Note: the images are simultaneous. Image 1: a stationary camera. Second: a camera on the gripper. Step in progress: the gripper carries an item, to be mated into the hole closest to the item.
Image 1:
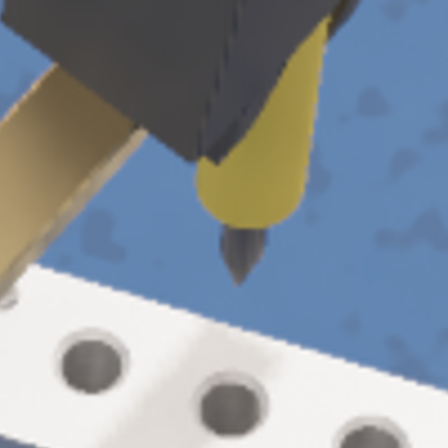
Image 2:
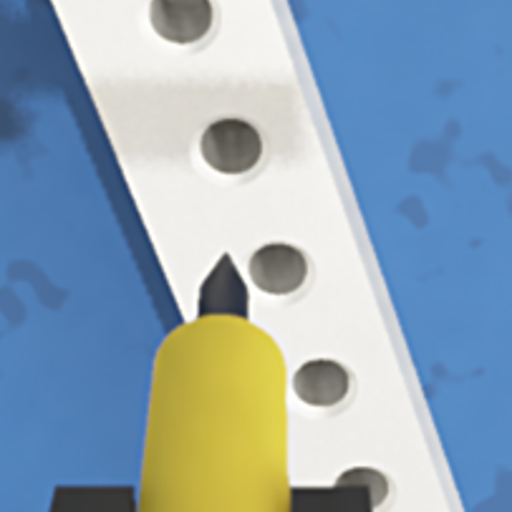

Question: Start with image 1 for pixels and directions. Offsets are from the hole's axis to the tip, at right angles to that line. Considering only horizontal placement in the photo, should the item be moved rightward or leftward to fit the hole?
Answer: It should be moved rightward.
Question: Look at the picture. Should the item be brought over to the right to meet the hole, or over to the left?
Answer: right
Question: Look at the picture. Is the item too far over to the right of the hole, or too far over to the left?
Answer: left
